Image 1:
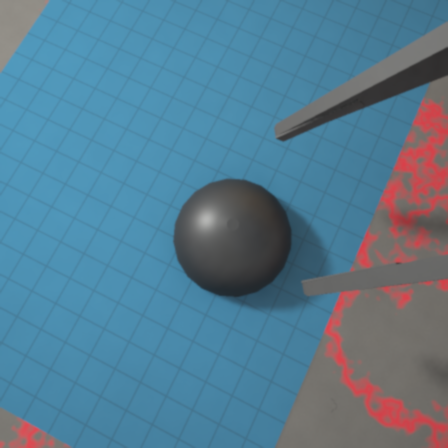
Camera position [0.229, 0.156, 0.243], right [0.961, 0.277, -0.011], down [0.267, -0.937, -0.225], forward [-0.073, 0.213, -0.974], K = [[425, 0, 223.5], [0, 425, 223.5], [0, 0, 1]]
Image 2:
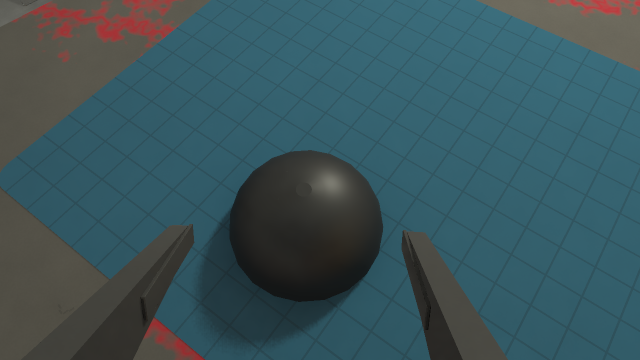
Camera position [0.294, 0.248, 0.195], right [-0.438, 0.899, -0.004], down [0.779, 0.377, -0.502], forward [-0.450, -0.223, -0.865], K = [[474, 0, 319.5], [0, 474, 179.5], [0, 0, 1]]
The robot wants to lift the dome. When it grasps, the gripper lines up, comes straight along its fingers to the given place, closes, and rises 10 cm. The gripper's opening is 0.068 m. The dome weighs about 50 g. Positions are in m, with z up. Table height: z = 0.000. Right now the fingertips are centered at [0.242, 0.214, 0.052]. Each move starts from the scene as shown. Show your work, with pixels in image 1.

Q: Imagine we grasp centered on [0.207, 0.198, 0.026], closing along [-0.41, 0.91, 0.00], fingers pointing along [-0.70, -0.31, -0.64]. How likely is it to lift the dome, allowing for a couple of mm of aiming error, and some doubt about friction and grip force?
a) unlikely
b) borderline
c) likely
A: Open fingertips: [202, 171] and [219, 297]
Their height above the table: 0.026 m
Way in: clear.
The fingers overlap it by 0.017 m from their tips.
They meet a corner or a slope.
That's too steep for friction to hold.
Answer: a

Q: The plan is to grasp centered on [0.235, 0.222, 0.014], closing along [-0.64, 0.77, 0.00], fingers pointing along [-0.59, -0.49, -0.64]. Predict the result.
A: Open fingertips: [247, 157] and [298, 265]
Their height above the table: 0.014 m
Way in: clear.
The fingers overlap it by 0.006 m from their tips.
They meet a corner or a slope.
That's too steep for friction to hold.
Answer: It slips out as the fingers close.

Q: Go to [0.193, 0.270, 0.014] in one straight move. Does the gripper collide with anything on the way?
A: Path of the gripper's tip: [291, 207] to [222, 114]
Height above the table: 0.052 m to 0.014 m
After 0.045 m, a finger hits the dome at [265, 218].
Answer: Yes.

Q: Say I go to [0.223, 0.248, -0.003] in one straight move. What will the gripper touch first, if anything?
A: Path of the gripper's tip: [291, 207] to [260, 172]
Height above the table: 0.052 m to -0.003 m
After 0.040 m, a finger hits the dome at [283, 245].
Answer: The dome
